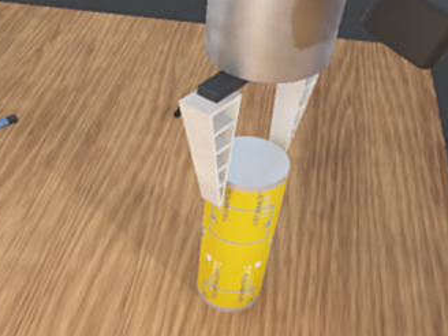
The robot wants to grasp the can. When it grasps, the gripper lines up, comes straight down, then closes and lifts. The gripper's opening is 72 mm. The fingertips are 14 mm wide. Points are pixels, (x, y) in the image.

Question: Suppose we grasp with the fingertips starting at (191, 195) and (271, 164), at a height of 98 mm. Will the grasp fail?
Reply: Yes.
